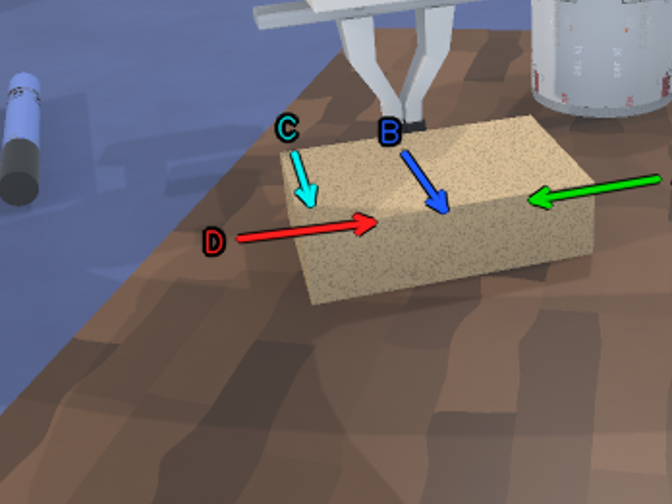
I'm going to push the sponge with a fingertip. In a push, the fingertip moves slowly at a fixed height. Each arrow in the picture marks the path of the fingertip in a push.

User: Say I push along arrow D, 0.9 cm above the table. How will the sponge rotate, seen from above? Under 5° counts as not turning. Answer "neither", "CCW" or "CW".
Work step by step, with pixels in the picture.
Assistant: The push goes from (239, 238) to (372, 222).
In the picture, it goes mostly right.
The center of mass is at (431, 201). Projected to the push's height, it's at (432, 215).
The push's line passes through the center of mass.
Pushing right, through the center of mass, slides it with almost no turn.
Answer: neither
